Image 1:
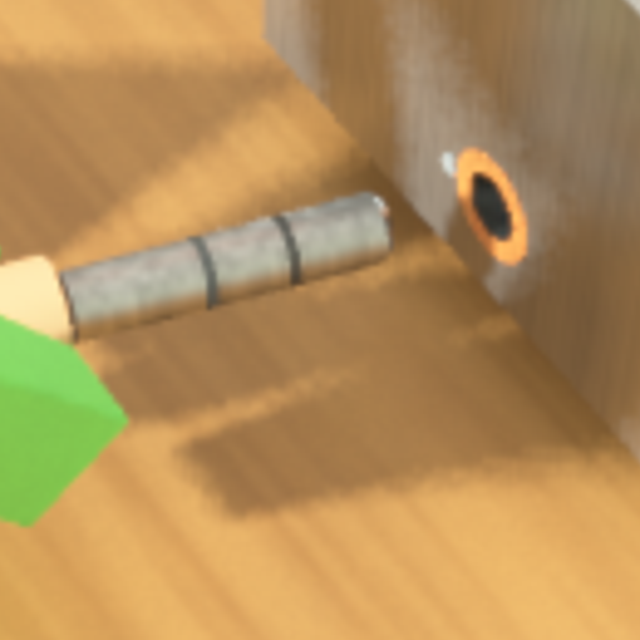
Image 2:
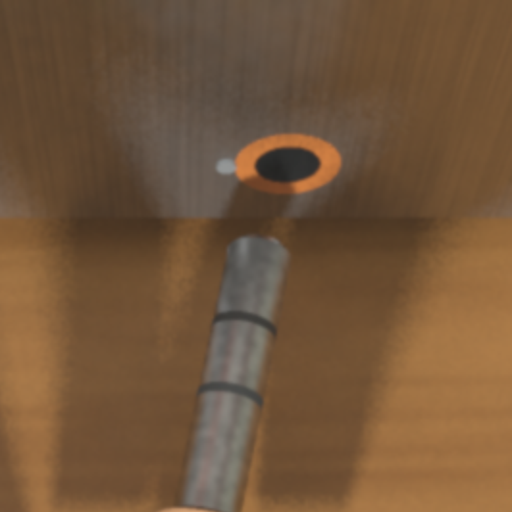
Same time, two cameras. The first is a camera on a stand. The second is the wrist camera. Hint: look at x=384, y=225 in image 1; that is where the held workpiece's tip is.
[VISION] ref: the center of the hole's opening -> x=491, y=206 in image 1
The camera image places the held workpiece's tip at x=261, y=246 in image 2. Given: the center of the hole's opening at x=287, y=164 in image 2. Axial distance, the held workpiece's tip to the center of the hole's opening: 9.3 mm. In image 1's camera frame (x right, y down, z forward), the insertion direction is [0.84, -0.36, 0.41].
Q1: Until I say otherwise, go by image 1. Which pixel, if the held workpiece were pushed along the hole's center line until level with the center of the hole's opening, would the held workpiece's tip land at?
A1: x=473, y=185

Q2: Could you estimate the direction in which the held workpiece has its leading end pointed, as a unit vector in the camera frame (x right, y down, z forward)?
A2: [0.93, -0.23, 0.30]

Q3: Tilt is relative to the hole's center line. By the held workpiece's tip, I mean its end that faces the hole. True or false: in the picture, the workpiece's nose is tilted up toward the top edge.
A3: False

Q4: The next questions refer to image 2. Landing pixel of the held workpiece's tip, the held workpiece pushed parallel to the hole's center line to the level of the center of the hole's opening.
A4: x=259, y=163

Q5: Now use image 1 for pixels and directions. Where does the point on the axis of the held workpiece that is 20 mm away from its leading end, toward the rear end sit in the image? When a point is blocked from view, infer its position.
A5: x=167, y=281

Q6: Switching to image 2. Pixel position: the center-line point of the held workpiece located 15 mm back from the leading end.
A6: x=233, y=382

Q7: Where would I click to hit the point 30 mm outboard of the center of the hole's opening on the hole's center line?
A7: x=294, y=441

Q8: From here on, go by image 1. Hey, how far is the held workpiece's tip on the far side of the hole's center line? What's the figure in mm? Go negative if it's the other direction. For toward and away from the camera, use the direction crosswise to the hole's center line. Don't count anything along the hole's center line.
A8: 2

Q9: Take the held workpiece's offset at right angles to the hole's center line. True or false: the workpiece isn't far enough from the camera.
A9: False

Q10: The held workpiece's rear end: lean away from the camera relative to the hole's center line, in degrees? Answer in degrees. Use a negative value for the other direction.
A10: 6

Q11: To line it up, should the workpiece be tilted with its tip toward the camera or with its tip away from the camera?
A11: Tilt it 6° with its tip away from the camera.

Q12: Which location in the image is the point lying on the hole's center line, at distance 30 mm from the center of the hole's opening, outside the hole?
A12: x=197, y=340

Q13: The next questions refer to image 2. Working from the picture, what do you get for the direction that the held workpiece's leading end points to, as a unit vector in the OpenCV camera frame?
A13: [0.19, -0.93, 0.30]
